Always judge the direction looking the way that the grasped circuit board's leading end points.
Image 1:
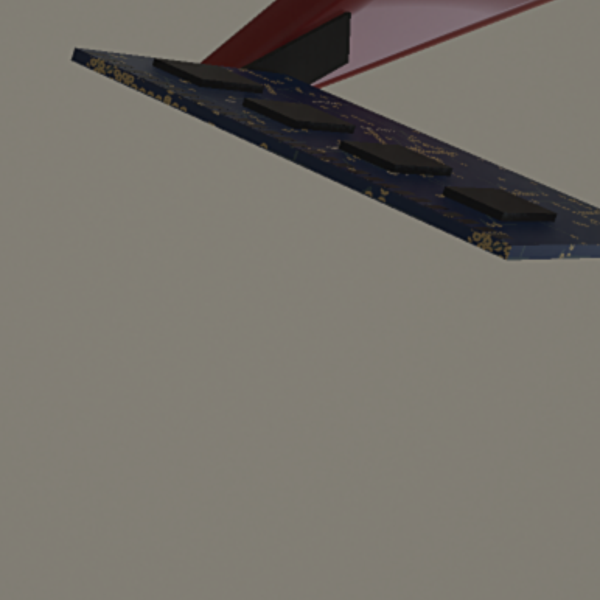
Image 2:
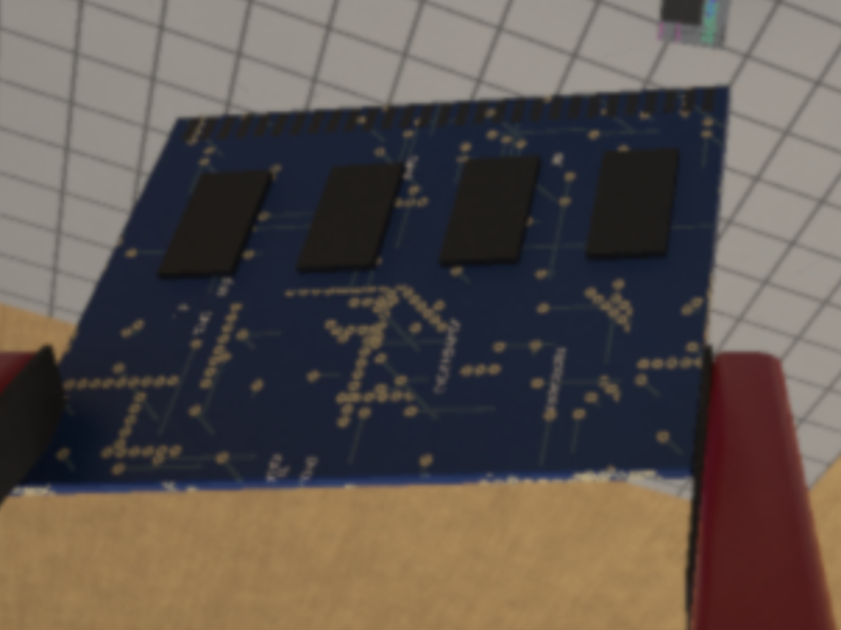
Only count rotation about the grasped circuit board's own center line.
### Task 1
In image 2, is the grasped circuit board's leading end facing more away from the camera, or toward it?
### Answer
Away
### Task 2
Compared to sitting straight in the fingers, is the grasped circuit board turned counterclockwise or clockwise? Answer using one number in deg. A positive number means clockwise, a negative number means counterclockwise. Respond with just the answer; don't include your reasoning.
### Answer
-7
